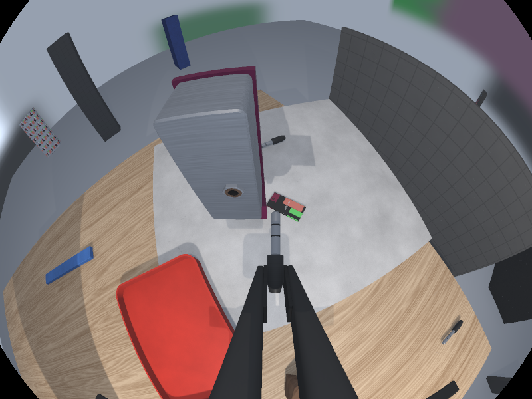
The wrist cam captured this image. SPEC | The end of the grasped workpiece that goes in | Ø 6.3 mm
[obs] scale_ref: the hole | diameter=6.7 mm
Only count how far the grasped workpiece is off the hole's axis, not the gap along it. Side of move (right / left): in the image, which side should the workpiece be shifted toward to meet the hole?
Left
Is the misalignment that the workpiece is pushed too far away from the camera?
Yes
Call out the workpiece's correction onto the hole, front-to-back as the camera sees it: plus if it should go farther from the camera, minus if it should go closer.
-19 mm
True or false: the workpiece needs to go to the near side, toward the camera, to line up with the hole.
True
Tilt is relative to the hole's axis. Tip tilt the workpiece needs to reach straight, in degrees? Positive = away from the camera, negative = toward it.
+5.0°
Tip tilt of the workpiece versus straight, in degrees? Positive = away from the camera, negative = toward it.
-5.0°
